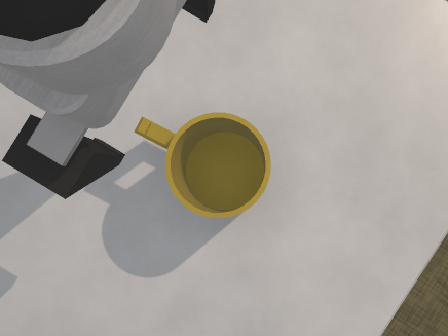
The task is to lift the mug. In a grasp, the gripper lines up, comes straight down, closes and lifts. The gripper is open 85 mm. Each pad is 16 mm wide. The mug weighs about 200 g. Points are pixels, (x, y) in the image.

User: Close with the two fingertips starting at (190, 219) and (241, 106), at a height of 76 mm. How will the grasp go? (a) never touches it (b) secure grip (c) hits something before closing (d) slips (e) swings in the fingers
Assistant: b
